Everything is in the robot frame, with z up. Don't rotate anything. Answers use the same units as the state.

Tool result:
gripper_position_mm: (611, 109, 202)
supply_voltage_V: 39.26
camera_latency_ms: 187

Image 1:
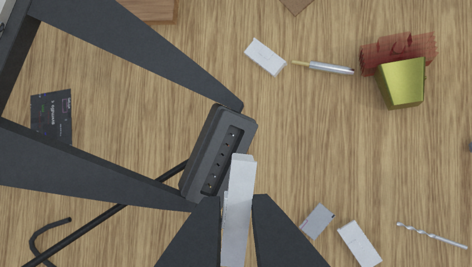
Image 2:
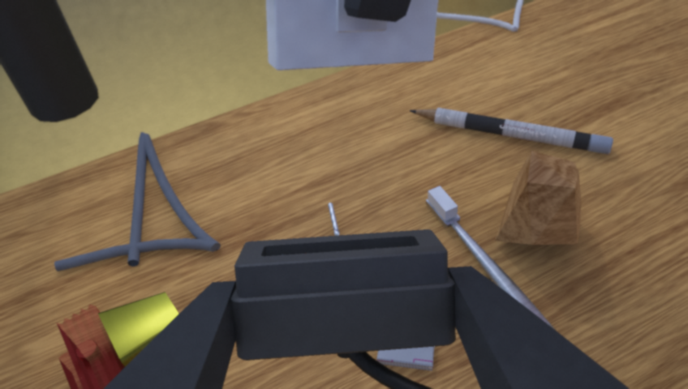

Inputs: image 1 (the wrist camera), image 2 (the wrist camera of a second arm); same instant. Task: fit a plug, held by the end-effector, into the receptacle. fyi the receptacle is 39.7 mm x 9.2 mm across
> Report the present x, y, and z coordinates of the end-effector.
(611, 109, 202)
